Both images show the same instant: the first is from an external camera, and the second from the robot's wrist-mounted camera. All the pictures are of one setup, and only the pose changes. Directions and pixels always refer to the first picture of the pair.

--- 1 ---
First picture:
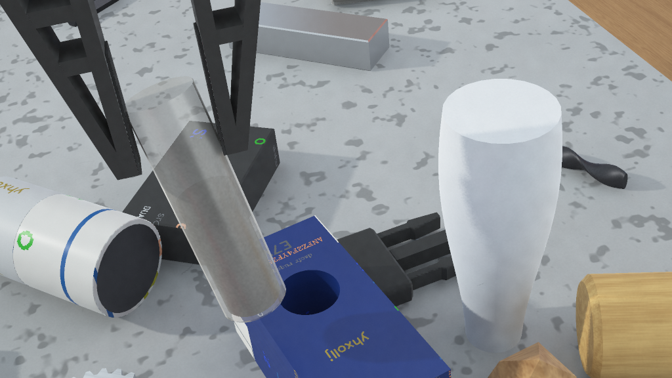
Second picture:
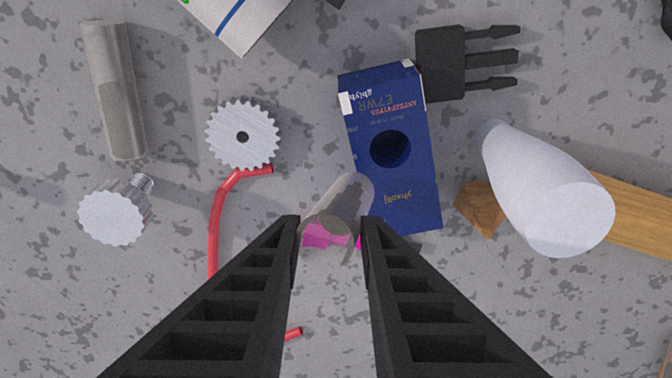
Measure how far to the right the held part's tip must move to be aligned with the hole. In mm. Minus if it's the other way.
14
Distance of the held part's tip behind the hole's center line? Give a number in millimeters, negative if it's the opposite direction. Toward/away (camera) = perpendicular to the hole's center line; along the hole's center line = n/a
-14
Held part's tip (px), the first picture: (256, 302)
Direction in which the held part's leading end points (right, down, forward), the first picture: [0.32, 0.83, 0.45]

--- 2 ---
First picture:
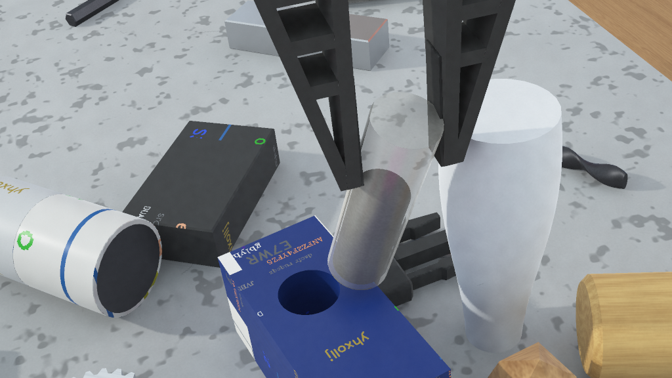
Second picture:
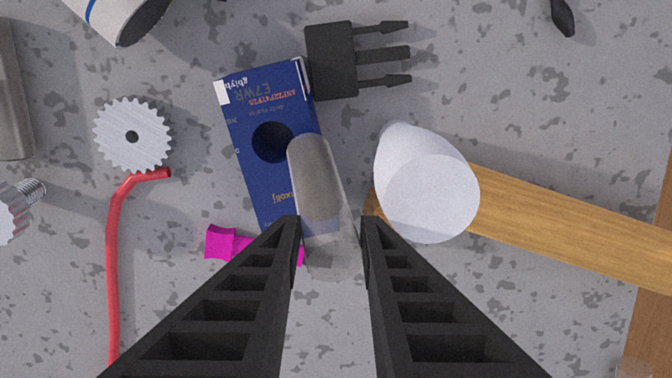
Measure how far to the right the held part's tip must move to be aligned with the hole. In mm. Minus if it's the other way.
-14
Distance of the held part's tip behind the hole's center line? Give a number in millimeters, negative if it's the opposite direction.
1
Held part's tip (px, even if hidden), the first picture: (357, 265)
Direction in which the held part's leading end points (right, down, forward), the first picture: [-0.16, 0.61, 0.78]

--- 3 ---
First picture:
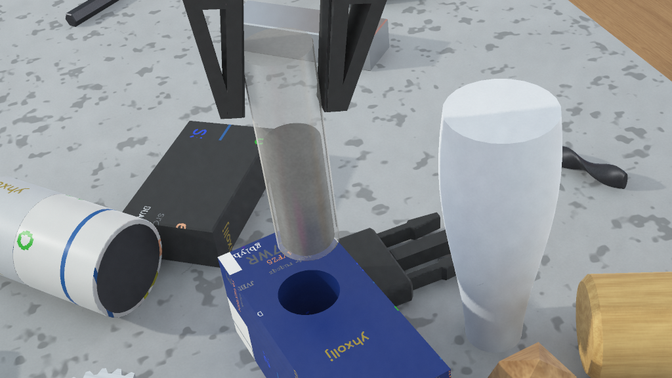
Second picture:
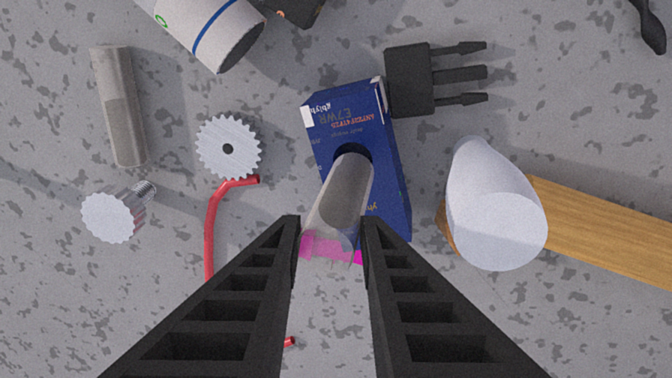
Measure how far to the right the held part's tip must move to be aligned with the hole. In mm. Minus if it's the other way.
-2
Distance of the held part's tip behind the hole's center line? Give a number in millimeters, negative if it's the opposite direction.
2
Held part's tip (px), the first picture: (308, 241)
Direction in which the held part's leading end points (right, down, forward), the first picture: [0.10, 0.77, 0.64]

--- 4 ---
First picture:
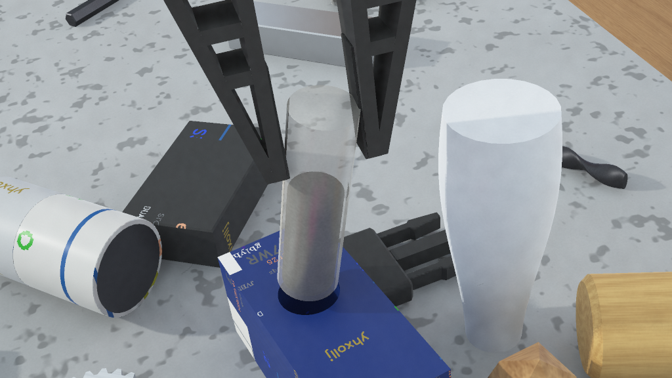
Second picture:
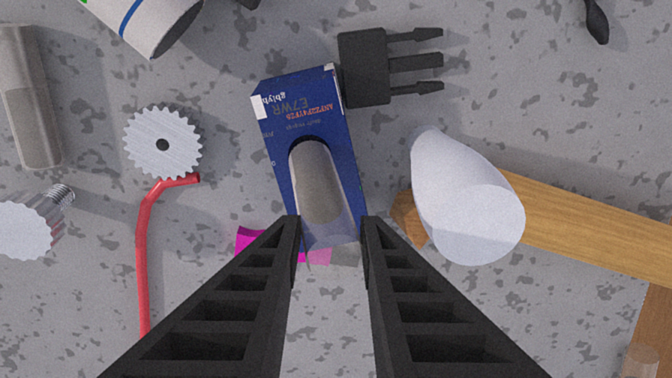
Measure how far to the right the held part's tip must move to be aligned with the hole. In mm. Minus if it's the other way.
0
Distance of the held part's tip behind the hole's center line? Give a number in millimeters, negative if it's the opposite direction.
0
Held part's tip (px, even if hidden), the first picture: (307, 279)
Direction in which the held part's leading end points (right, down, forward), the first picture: [-0.08, 0.73, 0.68]

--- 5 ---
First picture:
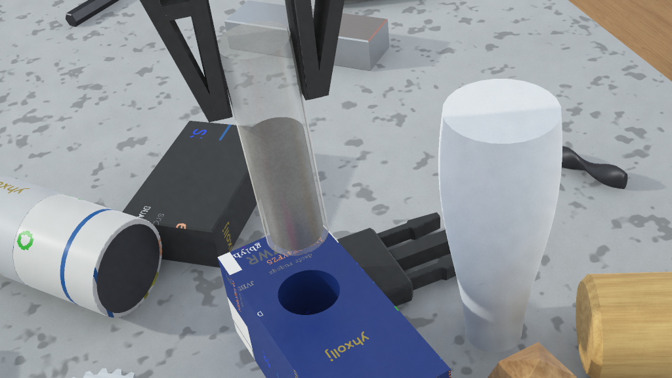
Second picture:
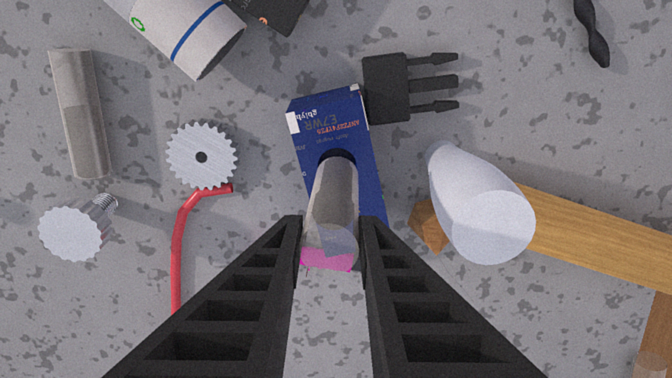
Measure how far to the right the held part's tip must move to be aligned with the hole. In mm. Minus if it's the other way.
0
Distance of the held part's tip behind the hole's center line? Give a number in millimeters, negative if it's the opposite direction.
3
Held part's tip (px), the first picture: (298, 236)
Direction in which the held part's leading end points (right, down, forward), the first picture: [0.14, 0.77, 0.63]
